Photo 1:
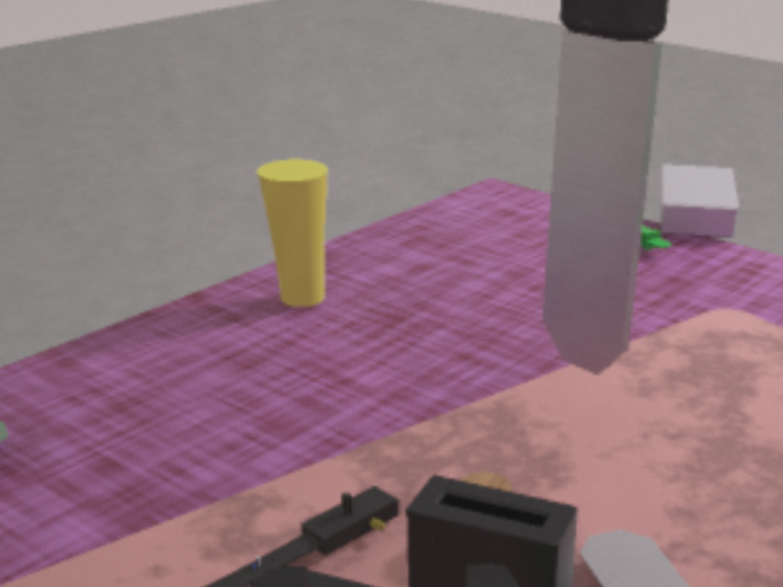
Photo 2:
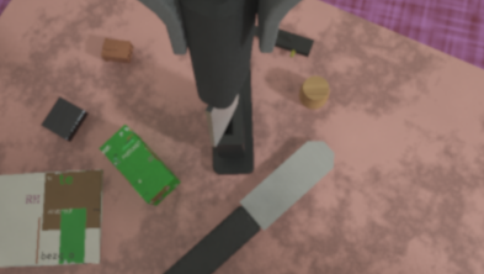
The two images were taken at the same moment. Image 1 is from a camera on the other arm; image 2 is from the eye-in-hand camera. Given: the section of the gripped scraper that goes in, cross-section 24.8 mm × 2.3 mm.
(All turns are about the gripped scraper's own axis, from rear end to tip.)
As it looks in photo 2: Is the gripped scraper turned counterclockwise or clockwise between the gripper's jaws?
clockwise

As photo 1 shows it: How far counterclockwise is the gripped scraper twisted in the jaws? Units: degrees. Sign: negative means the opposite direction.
-27.3
